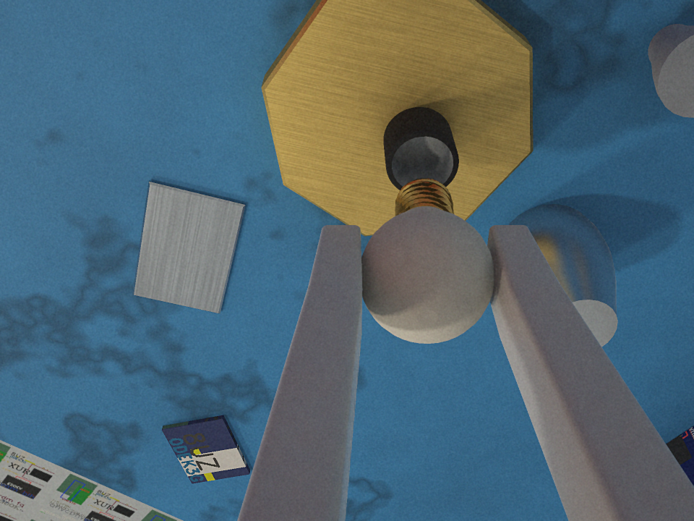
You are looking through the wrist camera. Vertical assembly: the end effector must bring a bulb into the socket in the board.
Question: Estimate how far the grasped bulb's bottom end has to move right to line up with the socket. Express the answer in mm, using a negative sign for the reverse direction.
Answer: +1
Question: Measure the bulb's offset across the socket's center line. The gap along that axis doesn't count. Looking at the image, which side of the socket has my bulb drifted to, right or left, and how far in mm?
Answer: Left, 1 mm
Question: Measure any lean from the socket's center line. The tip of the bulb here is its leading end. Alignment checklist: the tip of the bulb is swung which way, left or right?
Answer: right
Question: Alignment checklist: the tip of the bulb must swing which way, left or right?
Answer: left
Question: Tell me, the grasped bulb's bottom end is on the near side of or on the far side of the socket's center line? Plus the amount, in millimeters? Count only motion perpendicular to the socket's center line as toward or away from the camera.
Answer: far side, 5 mm
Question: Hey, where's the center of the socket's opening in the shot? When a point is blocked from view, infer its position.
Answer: [422, 164]
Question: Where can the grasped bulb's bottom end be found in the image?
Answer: [423, 202]
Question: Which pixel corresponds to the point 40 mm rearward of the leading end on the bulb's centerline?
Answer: [426, 303]
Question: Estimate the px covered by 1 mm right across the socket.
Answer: 4.1
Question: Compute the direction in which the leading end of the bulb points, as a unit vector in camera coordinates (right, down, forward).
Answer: [0.07, -0.56, 0.82]
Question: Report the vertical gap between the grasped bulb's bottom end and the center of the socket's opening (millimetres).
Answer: 10 mm
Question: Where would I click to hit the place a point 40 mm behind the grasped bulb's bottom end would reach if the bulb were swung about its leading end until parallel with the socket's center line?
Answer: [442, 303]
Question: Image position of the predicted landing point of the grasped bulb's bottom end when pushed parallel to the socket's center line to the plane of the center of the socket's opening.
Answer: [420, 183]
